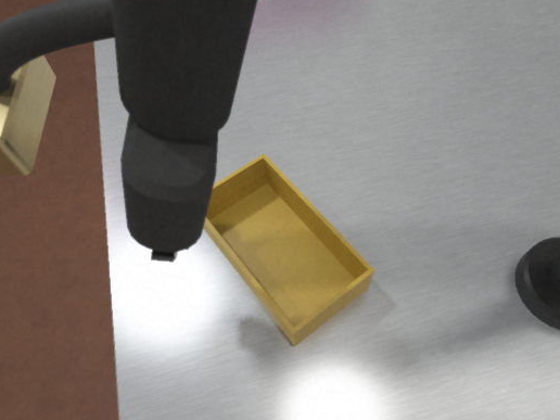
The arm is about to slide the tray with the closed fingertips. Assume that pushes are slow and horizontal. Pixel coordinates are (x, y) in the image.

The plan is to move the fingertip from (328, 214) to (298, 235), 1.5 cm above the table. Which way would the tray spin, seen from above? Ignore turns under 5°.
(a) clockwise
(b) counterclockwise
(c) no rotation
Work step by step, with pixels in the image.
In the image, it goes mostly left.
The center of mass is at (279, 248).
The push's line passes through the center of mass.
Pushing left, through the center of mass, slides it with almost no turn.
Answer: c
